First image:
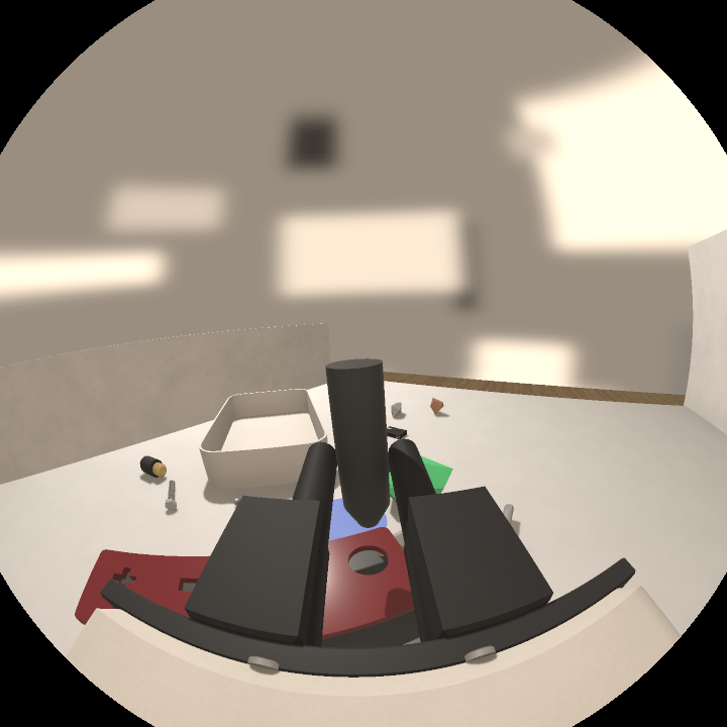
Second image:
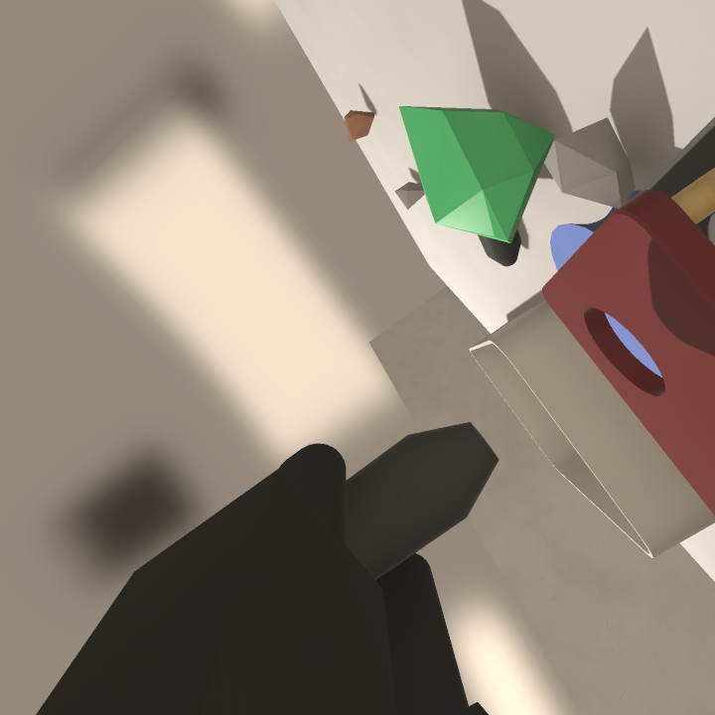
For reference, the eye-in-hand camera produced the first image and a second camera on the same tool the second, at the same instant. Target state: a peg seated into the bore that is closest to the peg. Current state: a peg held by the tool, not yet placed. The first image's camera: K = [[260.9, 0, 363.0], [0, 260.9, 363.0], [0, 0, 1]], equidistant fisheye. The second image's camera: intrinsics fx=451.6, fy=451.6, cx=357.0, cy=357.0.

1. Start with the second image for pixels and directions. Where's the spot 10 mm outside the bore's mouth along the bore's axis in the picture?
(579, 378)

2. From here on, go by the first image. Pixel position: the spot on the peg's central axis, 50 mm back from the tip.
(359, 429)

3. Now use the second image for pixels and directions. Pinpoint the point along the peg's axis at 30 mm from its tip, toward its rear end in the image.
(375, 518)

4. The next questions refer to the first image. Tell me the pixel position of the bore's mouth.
(368, 559)

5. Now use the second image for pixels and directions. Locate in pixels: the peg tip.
(484, 440)

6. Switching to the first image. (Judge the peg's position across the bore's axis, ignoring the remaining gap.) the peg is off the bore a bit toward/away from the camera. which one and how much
toward, 1.3 mm

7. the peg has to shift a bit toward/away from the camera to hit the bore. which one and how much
away, 1.3 mm

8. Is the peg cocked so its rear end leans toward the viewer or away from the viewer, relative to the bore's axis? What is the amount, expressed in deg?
0°

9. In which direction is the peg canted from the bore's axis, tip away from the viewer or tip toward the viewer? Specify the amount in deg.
0°

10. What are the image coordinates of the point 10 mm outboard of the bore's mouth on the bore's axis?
(368, 549)

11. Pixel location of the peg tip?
(368, 520)

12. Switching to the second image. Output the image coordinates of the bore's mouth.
(621, 351)

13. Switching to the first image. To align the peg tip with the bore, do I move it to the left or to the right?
Left

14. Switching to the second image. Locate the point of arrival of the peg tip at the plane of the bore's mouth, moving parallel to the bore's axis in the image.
(623, 349)

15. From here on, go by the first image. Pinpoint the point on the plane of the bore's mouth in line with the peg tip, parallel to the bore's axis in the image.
(370, 561)

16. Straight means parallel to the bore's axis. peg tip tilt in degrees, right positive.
3

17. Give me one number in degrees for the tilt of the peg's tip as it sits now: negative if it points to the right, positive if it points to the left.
-3°
